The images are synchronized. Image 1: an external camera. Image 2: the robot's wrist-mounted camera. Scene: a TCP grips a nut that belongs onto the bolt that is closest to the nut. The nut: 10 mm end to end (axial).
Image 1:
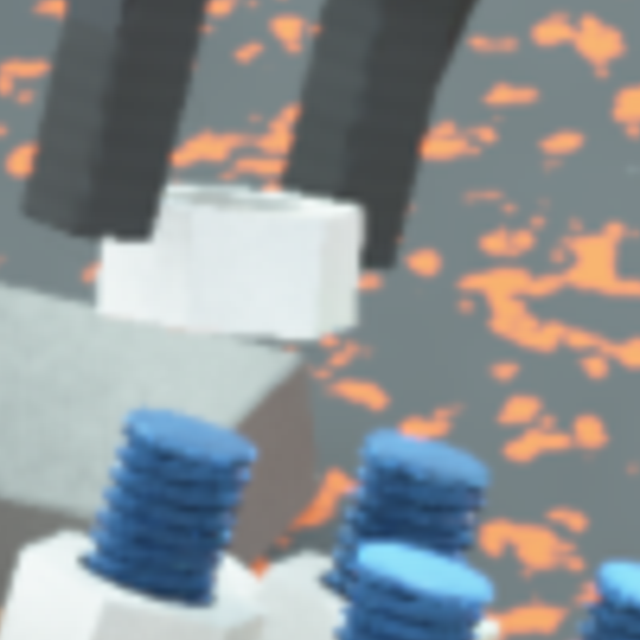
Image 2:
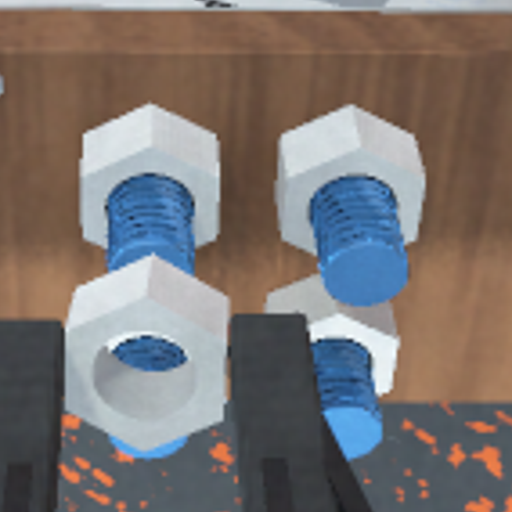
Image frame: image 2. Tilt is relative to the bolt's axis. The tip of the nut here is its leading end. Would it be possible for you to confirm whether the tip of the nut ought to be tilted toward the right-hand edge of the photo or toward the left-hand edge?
It ought to be tilted toward the left-hand edge.

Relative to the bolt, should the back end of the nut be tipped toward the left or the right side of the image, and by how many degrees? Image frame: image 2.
Toward the right side, 5 degrees

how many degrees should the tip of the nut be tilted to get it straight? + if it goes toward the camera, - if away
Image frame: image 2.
+13°

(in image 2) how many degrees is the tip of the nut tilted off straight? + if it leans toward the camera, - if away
-13°

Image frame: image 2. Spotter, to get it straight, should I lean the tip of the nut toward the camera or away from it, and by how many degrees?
Toward the camera, 13°
